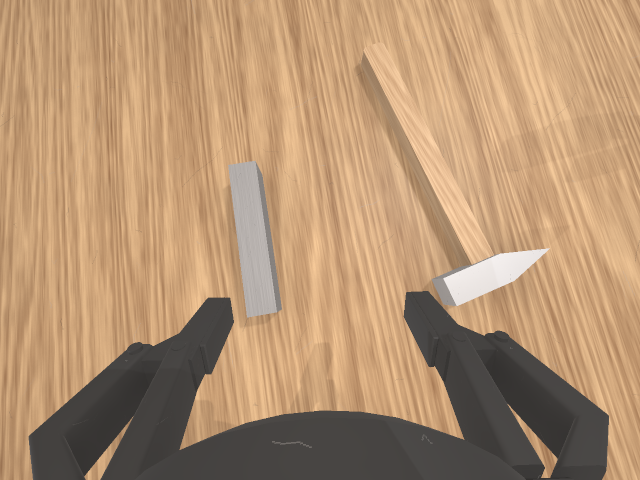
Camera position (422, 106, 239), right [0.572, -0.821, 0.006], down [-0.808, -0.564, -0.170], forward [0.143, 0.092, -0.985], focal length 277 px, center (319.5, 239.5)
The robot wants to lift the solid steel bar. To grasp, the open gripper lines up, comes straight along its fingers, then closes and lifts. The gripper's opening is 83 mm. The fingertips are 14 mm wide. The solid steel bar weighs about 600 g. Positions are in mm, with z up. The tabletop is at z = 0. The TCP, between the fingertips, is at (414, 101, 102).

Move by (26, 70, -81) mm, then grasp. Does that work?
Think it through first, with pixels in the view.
Open fingertips: (213, 223) and (316, 220)
Their height above the table: 21 mm
Way in: clear.
The fingers overlap it by 13 mm from their tips.
Width at the pads: 22 mm
Once gripped, the pads press on it head-on.
Weight: about 600 g
Center of mass: (255, 238)
The pads can hold that.
Answer: Yes.

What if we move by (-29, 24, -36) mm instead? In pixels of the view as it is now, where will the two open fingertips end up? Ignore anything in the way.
(190, 322) and (327, 318)

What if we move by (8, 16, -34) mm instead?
(237, 278) and (372, 274)

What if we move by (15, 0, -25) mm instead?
(261, 284) and (404, 280)

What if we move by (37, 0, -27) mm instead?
(284, 254) and (423, 250)
